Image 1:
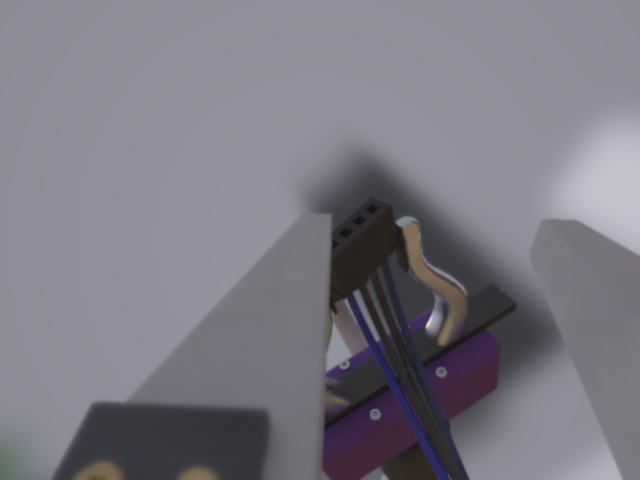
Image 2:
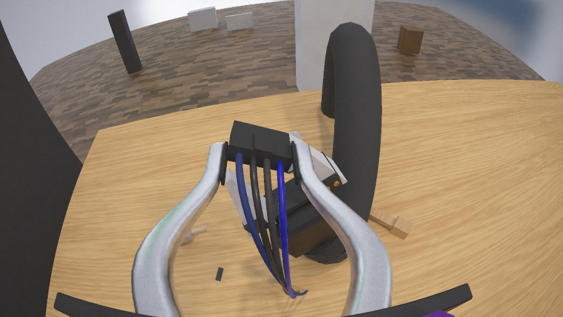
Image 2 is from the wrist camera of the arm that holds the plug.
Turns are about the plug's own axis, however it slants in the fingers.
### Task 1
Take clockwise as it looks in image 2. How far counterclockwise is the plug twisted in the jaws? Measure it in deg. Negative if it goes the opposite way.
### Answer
-17
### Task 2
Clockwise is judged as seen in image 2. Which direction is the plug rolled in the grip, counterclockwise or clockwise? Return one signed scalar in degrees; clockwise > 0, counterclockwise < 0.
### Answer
17
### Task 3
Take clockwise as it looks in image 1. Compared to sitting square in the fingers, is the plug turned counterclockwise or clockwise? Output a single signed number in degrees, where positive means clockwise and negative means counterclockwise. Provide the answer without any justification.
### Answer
-17
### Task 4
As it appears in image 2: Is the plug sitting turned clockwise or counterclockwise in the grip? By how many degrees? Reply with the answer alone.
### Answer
17 deg clockwise
